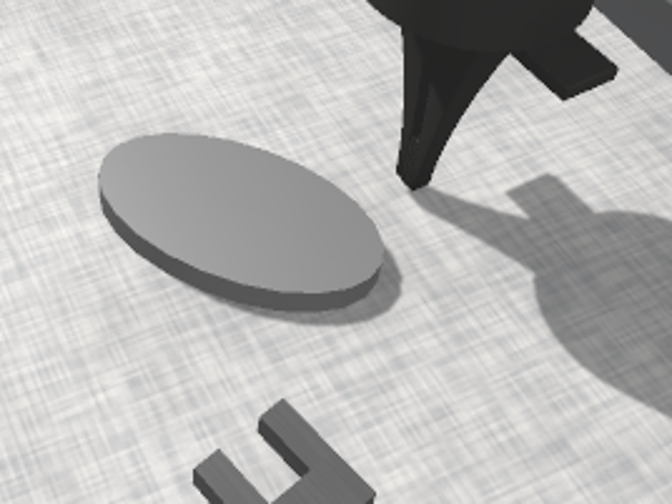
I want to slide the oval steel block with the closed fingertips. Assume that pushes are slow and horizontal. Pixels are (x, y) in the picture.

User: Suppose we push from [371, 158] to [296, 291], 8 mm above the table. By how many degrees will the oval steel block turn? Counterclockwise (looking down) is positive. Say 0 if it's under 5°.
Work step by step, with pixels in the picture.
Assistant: In the picture, it goes mostly down.
The center of mass is at [235, 218].
The push's line passes right of the center of mass.
Pushing down, right of the center of mass, turns it clockwise.
Answer: -41
